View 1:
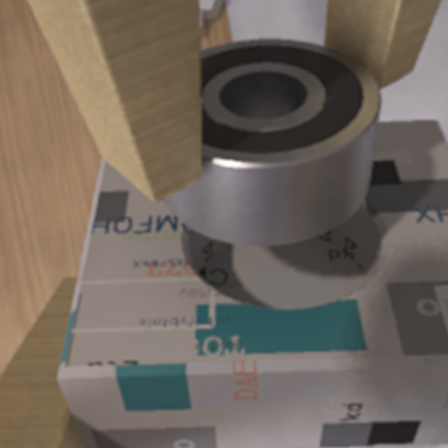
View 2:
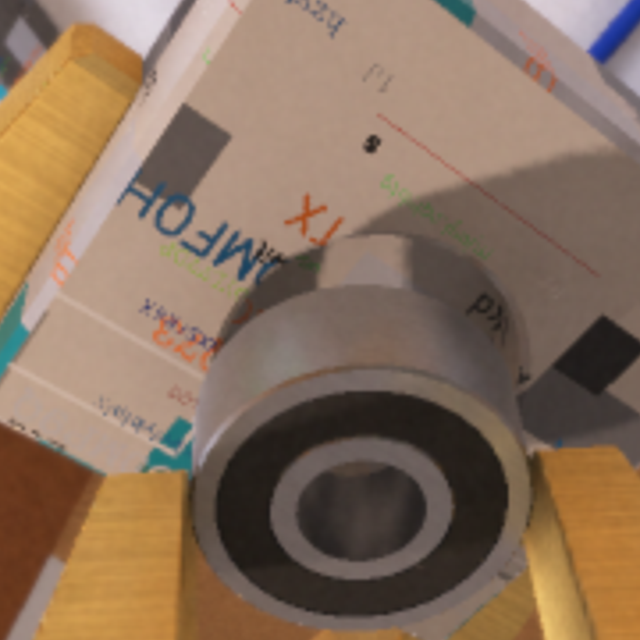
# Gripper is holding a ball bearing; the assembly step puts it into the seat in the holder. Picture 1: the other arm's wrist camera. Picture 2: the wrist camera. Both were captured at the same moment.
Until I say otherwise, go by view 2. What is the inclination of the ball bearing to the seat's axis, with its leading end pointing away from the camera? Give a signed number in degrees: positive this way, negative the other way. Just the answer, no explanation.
0
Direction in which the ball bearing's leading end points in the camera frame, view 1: [0.05, 0.62, 0.78]
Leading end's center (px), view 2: [354, 427]
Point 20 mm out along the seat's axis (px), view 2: [391, 521]
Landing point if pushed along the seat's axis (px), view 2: [346, 362]
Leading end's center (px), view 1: [263, 174]
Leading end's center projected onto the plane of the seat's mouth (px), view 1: [263, 233]
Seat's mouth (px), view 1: [284, 234]

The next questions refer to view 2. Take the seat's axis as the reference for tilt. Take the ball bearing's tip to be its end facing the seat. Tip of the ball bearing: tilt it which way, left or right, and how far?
2° to the left

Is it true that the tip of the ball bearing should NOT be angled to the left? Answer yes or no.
no
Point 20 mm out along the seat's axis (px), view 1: [289, 101]
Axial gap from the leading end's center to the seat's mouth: 10 mm
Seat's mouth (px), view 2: [370, 380]

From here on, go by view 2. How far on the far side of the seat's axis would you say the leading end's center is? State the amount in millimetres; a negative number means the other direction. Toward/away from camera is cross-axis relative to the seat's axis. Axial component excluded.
-2

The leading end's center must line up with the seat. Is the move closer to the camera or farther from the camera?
Farther

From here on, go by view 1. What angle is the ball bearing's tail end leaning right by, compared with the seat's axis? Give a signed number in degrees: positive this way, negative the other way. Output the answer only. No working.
-1

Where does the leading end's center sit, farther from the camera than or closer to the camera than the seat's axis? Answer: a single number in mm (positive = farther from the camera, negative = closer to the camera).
0
